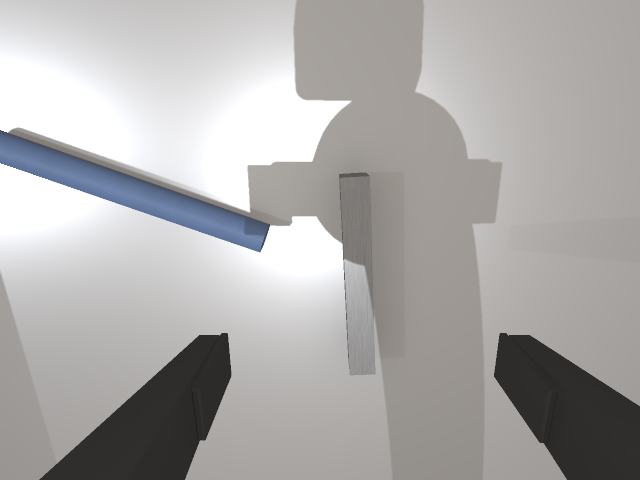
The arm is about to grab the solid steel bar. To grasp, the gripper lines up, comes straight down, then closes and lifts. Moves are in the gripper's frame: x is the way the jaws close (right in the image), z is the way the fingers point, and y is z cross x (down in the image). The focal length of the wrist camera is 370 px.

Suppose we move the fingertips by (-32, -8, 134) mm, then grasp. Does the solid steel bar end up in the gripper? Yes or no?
No

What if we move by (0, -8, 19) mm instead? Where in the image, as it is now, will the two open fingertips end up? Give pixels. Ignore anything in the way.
(242, 303) and (474, 303)

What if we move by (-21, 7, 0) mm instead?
(165, 374) and (424, 375)

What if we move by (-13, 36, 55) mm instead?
(237, 354) and (408, 354)

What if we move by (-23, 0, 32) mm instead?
(193, 308) and (400, 307)

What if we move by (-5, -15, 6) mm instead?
(216, 300) and (478, 299)

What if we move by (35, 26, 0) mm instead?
(344, 424) and (598, 426)

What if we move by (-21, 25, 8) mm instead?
(183, 404) and (416, 405)
